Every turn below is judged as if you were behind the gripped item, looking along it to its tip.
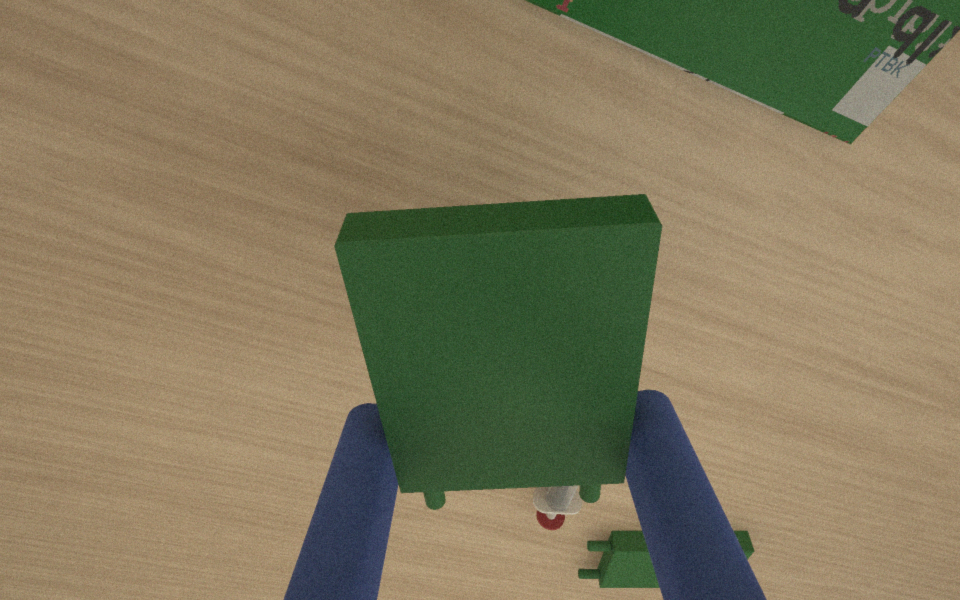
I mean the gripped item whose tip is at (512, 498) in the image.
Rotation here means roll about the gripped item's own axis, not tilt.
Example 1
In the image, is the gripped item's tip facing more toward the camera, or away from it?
away
